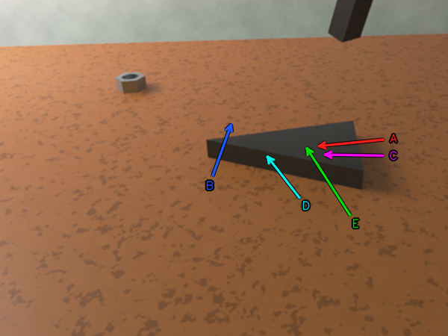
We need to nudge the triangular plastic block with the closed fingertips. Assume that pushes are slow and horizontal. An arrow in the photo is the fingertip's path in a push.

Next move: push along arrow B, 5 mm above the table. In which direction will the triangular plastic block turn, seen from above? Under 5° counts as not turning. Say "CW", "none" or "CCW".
CW

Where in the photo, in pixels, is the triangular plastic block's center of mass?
[306, 150]

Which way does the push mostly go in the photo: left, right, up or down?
up

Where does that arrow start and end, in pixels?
From [212, 175] to [230, 124]
